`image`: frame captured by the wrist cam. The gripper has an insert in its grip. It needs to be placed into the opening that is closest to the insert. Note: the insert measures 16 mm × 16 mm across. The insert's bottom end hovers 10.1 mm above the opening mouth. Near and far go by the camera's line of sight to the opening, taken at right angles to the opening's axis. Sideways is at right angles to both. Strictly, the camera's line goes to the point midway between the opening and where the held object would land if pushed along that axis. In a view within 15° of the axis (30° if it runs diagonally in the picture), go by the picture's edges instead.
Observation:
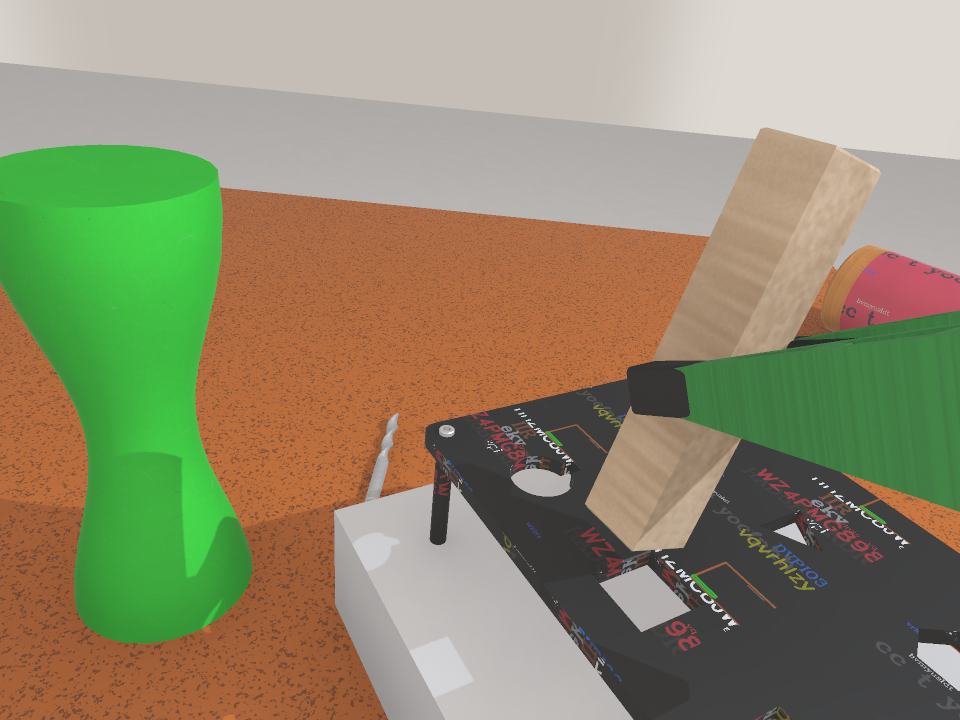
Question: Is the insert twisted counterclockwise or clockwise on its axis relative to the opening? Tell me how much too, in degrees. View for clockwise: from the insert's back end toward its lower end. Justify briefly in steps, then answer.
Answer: Across its lower end, its midline runs from [611, 507] to [656, 549]
Matched to the opening, that would run from [611, 507] to [655, 549]
So it's rolled about 1° counterclockwise
=> 1° counterclockwise
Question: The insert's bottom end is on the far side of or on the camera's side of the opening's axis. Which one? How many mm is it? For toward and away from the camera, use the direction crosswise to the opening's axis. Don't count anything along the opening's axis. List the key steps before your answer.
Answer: Lower end at [632, 527], opening at [646, 588]
Gap along the axis ≈ 10.1 mm
Pushed straight in, it lands at [624, 562]
Its miss has a component of 18.0 px away from the camera
Scale that way ≈ 3.2 px/mm
Offset = 18.0 / 3.2 = 5.6 mm
=> 5.6 mm to the far side
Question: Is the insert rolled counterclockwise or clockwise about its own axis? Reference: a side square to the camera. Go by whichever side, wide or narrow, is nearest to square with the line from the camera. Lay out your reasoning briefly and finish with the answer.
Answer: Across its lower end, its midline runs from [611, 507] to [656, 549]
Square to the camera, that would run from [601, 510] to [664, 544]
So it's rolled about 35° clockwise
=> clockwise
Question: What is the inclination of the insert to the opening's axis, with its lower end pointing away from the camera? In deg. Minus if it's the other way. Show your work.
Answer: If it were straight, the insert would be seen about 50° from end-on
It's seen about 66° from end-on
Its back end leans 66 - 50 = 16° away from the camera, so its lower end points towards the camera
=> -16
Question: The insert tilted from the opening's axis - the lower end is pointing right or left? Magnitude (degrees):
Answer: 10° left
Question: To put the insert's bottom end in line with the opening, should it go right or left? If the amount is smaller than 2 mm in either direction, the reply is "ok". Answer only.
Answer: right
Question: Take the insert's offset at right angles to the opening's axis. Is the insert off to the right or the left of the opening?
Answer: It's off to the left.
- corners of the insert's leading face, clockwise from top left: [587, 507], [633, 506], [678, 548], [631, 551]
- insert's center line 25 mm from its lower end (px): [682, 427]
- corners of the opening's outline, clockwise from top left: [591, 573], [650, 551], [703, 603], [641, 630]
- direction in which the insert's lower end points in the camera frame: [-0.34, 0.89, 0.30]
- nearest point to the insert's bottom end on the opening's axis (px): [656, 553]
